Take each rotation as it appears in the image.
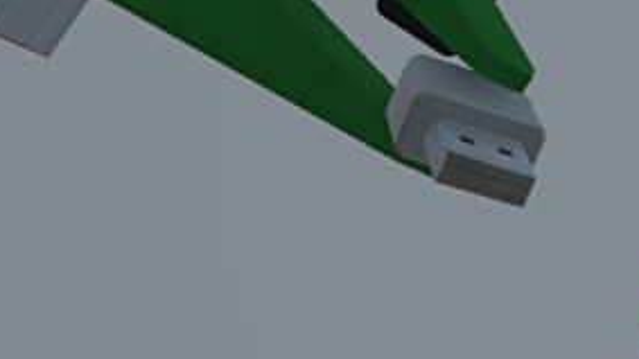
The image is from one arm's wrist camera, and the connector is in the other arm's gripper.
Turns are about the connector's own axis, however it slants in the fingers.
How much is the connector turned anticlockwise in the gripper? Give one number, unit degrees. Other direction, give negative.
14
